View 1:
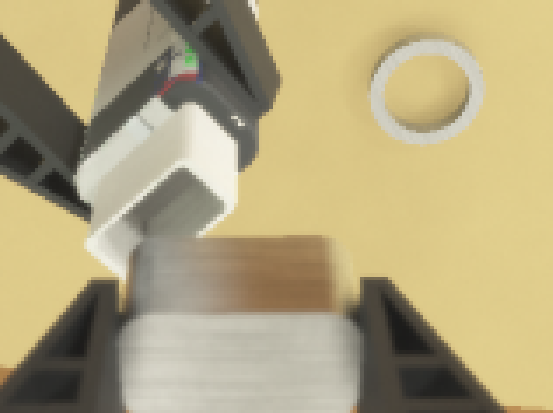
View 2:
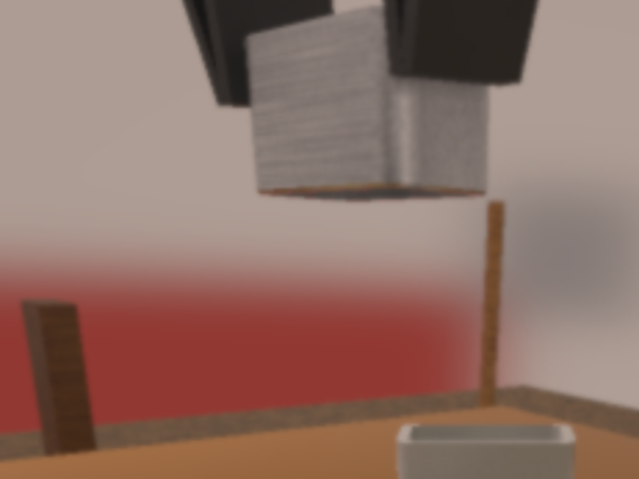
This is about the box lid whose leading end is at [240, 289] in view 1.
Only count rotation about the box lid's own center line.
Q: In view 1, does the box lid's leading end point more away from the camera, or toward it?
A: Away
